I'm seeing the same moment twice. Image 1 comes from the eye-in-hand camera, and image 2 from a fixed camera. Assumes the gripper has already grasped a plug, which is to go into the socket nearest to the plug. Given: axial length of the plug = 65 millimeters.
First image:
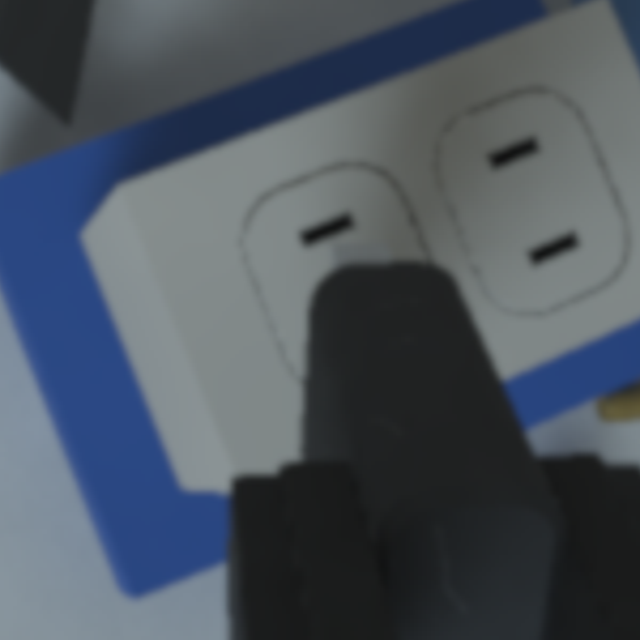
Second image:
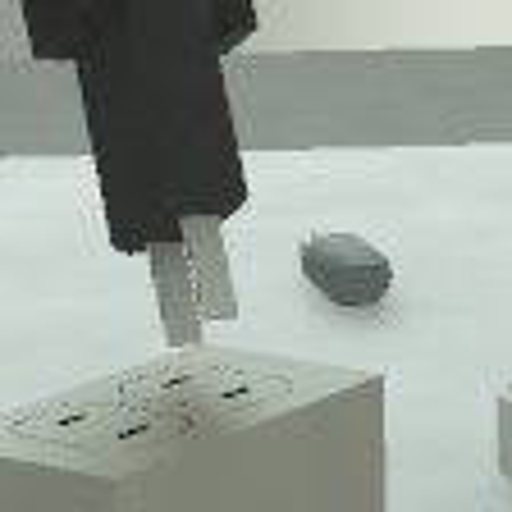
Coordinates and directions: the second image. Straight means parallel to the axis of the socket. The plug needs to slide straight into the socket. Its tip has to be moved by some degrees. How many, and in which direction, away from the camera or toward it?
29 degrees, away from the camera.
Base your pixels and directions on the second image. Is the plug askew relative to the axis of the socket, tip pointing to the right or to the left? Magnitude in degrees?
Right, 10°
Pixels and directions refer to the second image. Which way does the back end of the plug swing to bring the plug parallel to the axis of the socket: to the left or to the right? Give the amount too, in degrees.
Right, 10°
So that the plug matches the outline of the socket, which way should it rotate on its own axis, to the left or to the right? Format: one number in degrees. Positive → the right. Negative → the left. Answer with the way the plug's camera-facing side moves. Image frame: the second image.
+20
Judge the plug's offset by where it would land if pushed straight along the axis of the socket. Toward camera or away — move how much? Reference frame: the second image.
3.4 mm toward the camera.
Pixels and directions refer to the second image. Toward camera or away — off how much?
3.4 mm away from the camera.
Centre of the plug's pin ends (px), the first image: (354, 299)
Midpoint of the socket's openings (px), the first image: (347, 279)
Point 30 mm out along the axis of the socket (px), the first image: (416, 249)
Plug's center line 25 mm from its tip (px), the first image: (388, 404)
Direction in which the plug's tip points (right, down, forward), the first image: [-0.01, -0.31, 0.95]
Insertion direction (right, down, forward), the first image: [-0.10, 0.22, 0.97]
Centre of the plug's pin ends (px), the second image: (203, 332)
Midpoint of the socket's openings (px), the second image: (206, 387)
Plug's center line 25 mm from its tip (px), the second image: (173, 189)
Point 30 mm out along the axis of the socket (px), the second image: (202, 206)
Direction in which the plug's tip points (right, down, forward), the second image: [0.25, 0.90, -0.35]
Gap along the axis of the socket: 8.2 mm
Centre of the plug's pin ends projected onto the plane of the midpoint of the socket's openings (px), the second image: (203, 381)
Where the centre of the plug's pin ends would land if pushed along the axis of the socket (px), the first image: (337, 305)
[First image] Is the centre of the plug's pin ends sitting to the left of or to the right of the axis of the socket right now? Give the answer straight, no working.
Left
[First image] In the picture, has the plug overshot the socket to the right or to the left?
It has overshot to the left.
